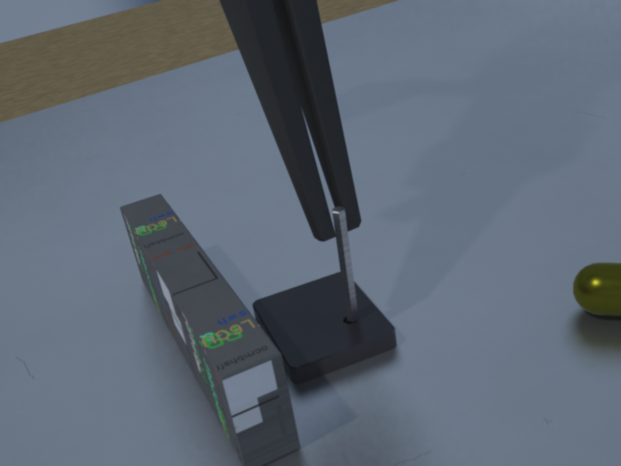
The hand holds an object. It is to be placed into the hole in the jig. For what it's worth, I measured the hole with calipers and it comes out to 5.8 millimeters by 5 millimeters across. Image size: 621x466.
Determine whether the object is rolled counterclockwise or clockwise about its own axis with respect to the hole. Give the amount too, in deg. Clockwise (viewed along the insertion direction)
Can't tell exactly from this view: probably between 11° clockwise and 18° counterclockwise. I'd look again from closer, or from another side.

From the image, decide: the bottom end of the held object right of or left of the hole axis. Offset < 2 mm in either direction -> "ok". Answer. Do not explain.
ok

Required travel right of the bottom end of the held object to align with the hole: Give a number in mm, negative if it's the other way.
-1.2
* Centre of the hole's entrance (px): (349, 319)
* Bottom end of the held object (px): (352, 318)
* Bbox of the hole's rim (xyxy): [343, 315, 356, 324]
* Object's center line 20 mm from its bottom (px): (347, 275)
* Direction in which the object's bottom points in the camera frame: [0.14, 0.85, 0.50]

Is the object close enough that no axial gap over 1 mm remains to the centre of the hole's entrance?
Yes
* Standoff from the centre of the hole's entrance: 0.2 mm
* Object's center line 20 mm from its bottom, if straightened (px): (346, 275)
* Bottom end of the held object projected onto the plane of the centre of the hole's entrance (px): (352, 318)
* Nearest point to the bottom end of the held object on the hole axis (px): (349, 319)
